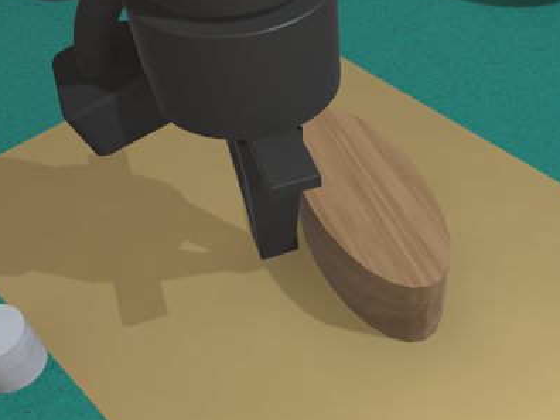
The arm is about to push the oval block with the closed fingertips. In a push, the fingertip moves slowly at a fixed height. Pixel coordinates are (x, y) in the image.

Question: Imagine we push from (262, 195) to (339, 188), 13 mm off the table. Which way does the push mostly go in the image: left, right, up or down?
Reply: right

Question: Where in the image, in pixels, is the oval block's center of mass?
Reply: (366, 218)

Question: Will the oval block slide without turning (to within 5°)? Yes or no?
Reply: No
